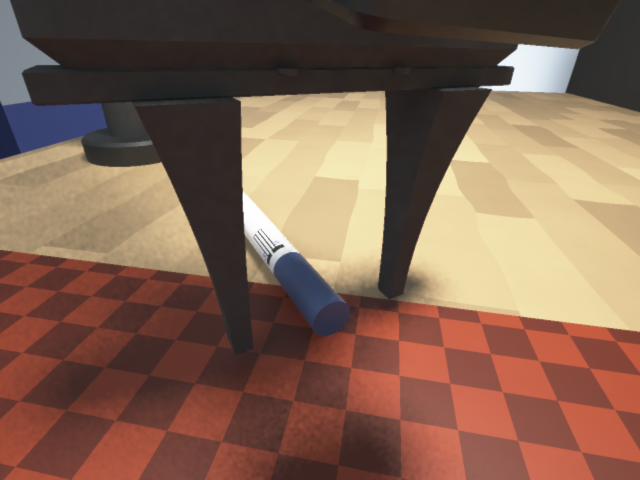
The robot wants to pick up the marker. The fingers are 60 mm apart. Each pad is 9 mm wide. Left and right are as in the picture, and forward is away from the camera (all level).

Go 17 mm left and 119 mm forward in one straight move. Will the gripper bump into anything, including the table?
Yes.
